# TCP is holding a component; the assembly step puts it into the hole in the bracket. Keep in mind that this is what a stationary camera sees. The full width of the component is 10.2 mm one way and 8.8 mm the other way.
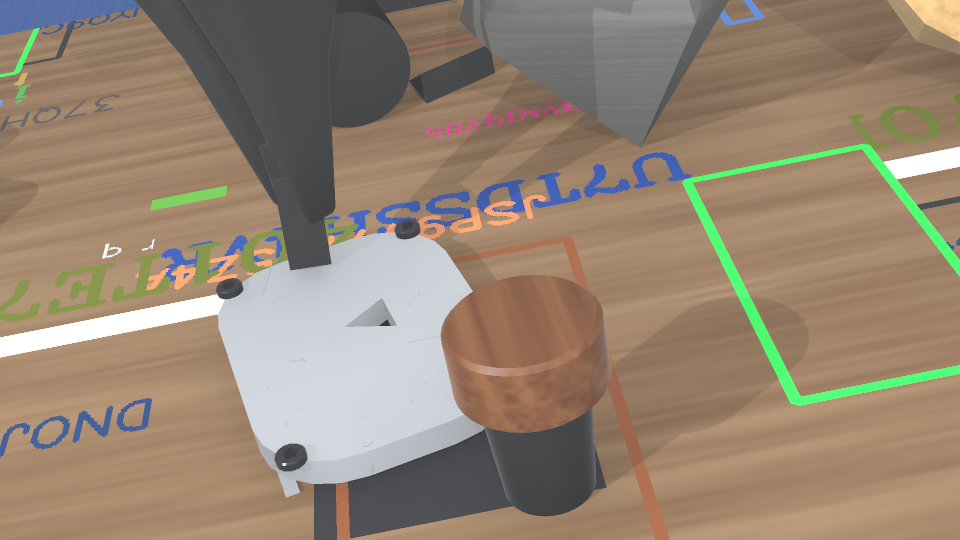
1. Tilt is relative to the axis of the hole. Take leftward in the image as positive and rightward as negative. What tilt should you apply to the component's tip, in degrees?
-4.7°
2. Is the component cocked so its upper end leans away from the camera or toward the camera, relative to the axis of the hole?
toward
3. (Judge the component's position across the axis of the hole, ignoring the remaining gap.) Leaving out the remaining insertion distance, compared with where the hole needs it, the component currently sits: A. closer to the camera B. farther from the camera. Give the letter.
B
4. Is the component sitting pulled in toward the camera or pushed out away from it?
Pushed out away from the camera, 28.6 mm.
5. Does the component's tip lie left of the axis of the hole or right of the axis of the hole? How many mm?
left, 11.1 mm
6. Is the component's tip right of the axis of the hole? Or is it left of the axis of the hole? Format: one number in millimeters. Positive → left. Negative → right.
+11.1
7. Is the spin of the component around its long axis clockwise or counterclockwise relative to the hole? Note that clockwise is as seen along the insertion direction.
counterclockwise
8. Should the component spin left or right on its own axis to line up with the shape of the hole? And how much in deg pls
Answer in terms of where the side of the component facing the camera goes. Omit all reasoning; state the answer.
left, 19.1°
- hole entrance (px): (374, 316)
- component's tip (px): (310, 261)
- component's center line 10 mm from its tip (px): (304, 227)
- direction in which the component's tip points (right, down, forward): [0.07, 0.81, 0.58]
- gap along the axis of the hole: 1.4 mm
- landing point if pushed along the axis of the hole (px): (311, 265)
